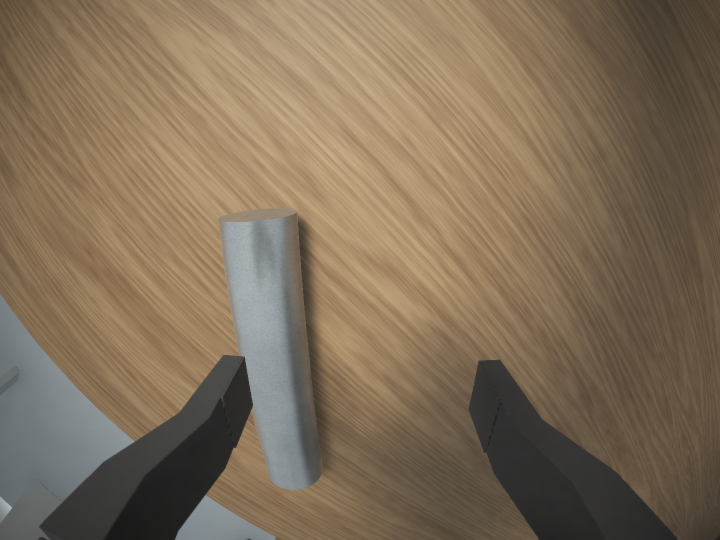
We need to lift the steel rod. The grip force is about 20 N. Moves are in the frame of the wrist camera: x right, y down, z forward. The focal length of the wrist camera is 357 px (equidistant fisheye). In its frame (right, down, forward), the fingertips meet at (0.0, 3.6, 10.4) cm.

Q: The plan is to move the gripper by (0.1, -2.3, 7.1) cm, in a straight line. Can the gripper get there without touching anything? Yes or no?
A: No
